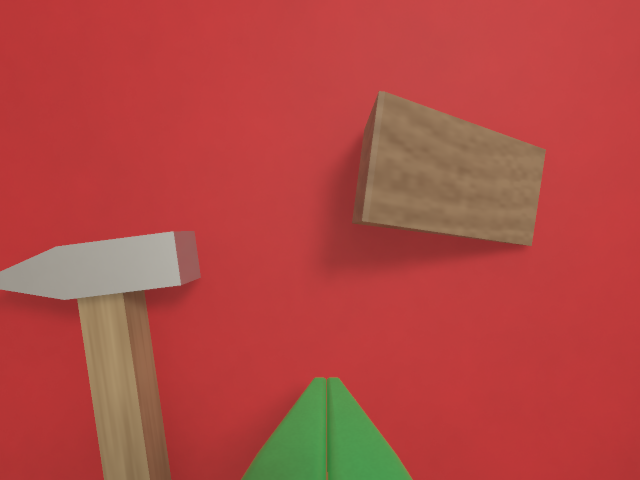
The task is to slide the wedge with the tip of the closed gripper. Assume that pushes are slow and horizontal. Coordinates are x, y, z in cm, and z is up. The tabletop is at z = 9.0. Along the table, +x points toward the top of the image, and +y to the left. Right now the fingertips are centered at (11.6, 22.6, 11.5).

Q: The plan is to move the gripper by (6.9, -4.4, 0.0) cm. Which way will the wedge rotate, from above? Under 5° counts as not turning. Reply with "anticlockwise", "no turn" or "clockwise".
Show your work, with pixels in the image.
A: The push goes from (326, 387) to (445, 201).
In the image, it goes mostly up.
The center of mass is at (430, 179). Projected to the push's height, it's at (439, 175).
The push's line passes right of the center of mass.
Pushing up, right of the center of mass, turns it counterclockwise.
Answer: anticlockwise
